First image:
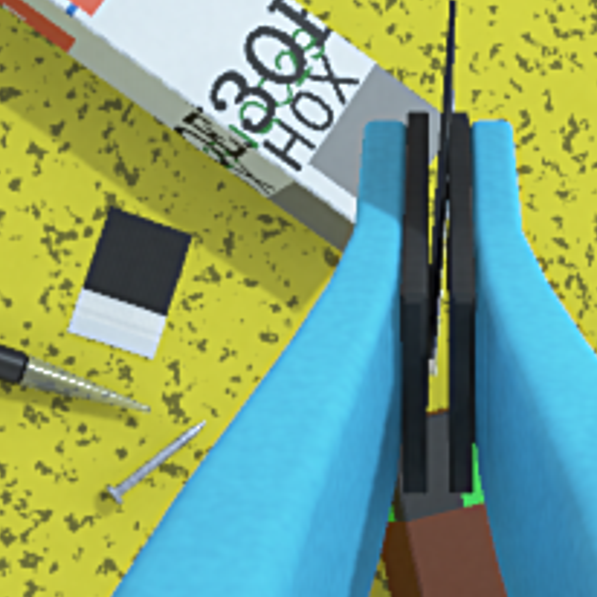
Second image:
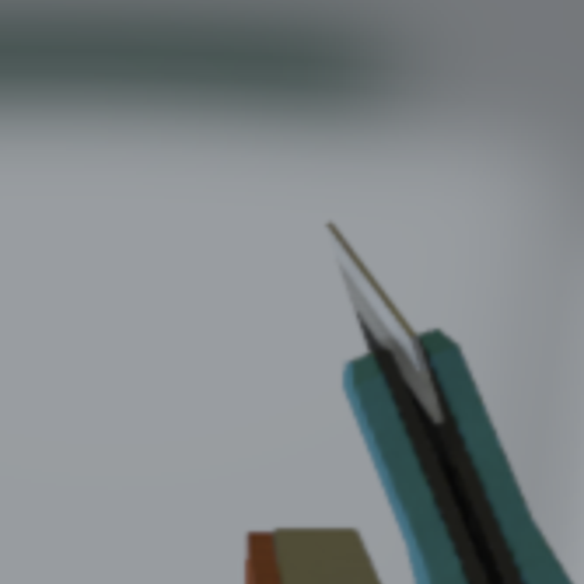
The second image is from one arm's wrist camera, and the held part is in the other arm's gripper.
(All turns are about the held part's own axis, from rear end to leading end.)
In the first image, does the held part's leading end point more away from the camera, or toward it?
Away
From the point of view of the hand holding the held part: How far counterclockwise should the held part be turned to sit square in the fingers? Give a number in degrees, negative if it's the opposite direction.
4
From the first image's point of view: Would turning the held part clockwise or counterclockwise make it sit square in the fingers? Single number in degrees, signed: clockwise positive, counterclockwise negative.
-4
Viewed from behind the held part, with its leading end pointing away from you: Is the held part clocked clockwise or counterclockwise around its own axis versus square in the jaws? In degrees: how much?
Clockwise, 4 degrees
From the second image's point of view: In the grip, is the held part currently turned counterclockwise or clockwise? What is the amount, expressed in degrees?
Counterclockwise, 4 degrees
